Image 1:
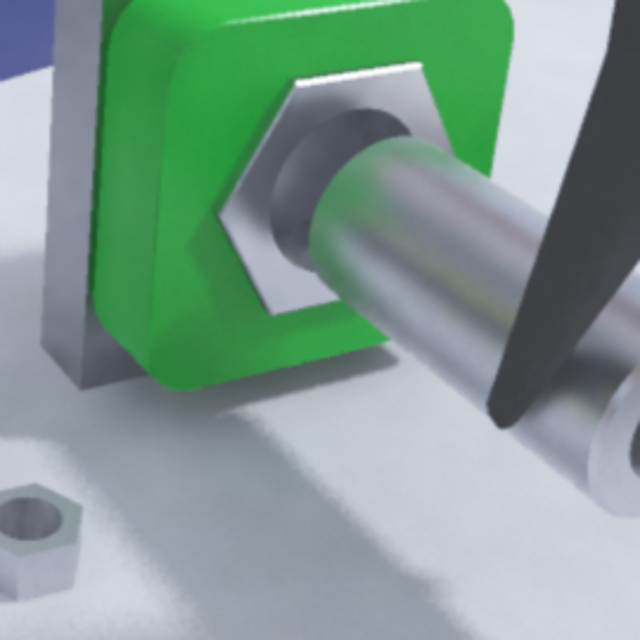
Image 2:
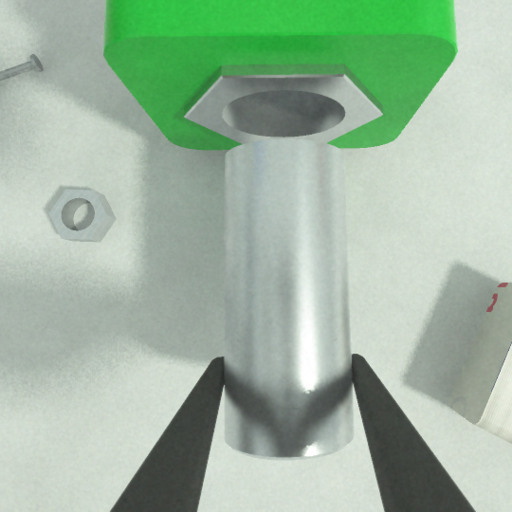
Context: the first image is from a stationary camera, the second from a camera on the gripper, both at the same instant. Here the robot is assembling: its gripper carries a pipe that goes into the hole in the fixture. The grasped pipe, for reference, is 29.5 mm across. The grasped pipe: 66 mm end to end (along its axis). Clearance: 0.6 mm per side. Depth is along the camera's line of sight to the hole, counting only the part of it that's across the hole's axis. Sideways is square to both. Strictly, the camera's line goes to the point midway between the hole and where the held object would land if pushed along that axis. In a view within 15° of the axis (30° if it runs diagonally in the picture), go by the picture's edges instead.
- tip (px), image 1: [383, 218]
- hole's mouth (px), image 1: [345, 191]
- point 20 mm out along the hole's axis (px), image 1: [417, 243]
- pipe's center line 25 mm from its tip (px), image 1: [481, 288]
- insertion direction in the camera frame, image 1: [-0.47, -0.39, 0.79]
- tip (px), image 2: [284, 158]
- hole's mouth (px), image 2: [283, 116]
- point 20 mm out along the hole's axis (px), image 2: [285, 195]
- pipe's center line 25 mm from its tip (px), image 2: [286, 259]
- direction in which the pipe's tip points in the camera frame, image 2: [-0.02, -0.99, 0.13]
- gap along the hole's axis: 11 mm
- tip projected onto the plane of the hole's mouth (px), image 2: [284, 116]
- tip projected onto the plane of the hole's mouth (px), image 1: [345, 191]

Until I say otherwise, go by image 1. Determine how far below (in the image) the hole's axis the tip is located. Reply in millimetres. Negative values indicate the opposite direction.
0
